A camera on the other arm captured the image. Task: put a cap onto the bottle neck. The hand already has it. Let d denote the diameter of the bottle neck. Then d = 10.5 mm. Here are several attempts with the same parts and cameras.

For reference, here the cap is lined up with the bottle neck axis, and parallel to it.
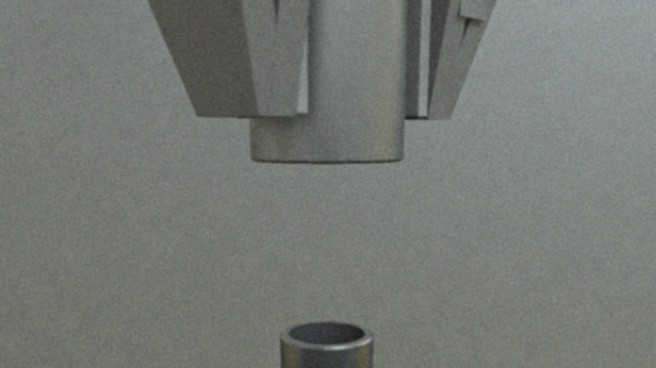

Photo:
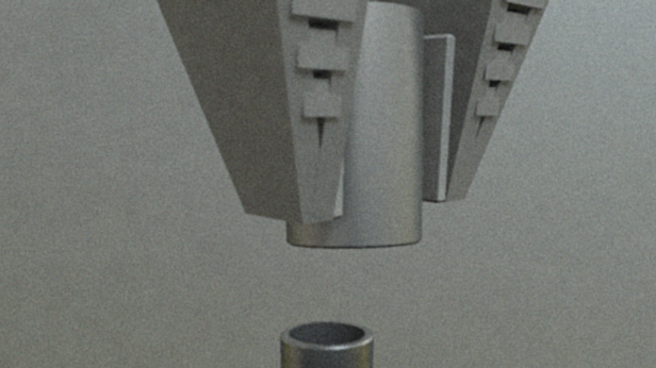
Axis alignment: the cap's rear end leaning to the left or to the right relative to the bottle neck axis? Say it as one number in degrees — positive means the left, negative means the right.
1
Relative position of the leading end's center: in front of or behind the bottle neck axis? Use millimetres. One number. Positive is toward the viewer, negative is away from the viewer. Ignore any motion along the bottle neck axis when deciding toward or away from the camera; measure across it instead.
-6.8
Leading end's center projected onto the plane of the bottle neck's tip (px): (353, 316)

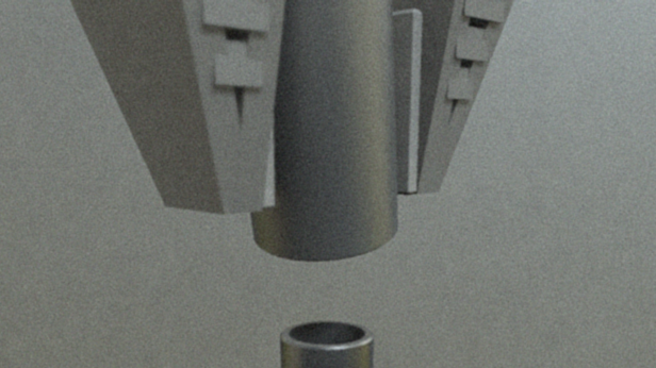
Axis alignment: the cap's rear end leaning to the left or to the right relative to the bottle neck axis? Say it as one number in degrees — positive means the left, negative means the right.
4
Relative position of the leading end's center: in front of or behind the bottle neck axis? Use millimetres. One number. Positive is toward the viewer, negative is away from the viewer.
-1.9
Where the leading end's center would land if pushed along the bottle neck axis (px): (325, 328)

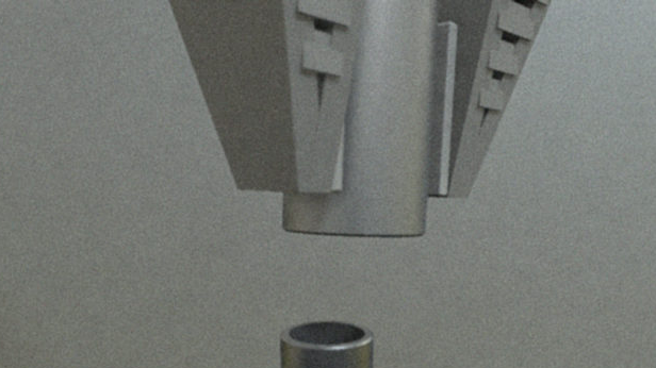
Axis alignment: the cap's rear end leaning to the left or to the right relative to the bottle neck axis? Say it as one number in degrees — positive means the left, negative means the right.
-2
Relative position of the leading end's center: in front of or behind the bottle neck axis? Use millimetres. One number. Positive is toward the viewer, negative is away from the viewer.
-2.9
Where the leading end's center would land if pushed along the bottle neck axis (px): (352, 325)

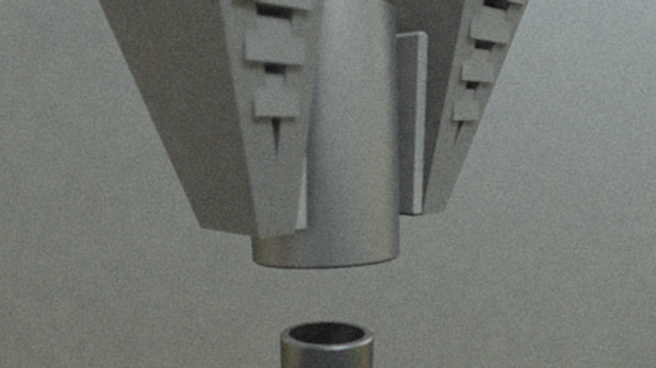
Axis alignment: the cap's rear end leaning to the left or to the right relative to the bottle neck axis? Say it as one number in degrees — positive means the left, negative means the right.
2
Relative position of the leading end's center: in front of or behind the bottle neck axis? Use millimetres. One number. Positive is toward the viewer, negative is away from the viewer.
0.2
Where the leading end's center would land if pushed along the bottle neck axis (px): (326, 333)

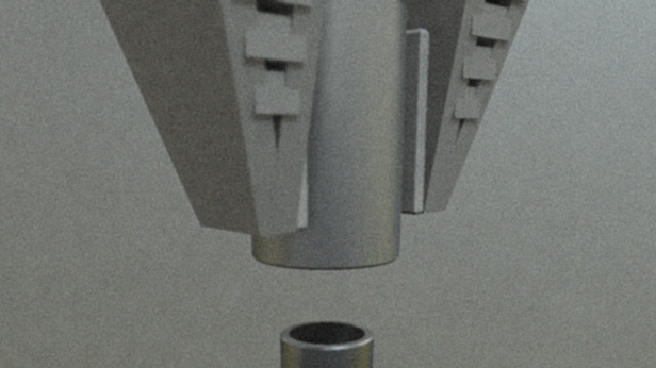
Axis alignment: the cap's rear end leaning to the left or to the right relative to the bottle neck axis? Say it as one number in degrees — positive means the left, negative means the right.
0
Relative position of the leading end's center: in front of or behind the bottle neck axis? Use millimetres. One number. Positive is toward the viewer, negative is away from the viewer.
0.2
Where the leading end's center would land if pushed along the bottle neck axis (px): (325, 333)

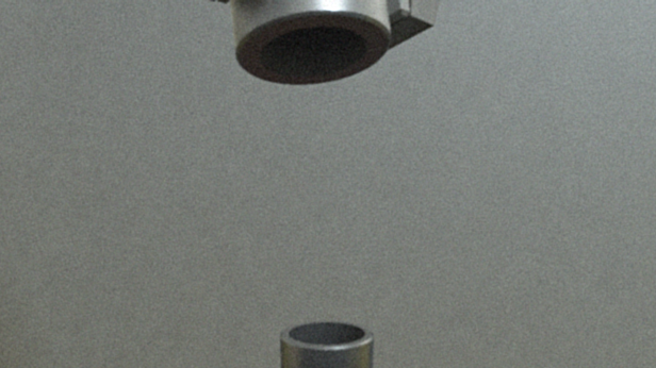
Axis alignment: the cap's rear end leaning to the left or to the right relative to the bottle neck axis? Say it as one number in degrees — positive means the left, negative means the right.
6
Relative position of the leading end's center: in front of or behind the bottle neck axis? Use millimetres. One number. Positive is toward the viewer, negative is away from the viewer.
-1.2
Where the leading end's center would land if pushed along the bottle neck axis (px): (315, 330)

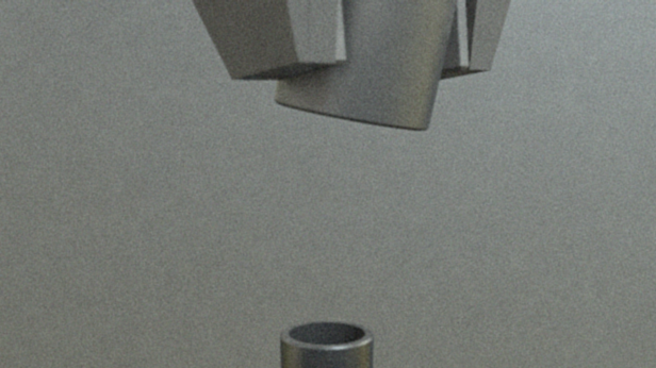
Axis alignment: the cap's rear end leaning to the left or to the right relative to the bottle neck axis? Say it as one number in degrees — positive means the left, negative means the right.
-10
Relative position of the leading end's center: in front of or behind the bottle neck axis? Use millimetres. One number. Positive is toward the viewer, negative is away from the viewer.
0.7
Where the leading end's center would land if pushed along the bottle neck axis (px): (349, 334)
